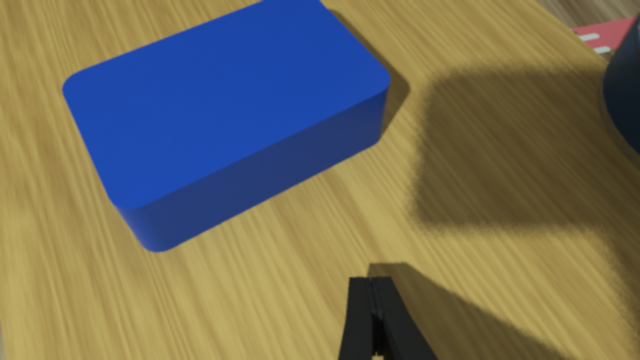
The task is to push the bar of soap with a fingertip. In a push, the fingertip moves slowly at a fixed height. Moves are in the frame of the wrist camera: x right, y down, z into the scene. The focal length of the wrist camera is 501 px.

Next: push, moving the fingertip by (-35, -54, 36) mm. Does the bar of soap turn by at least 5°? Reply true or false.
true

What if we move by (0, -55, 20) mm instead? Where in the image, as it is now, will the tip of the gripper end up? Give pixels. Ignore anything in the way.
(363, 102)
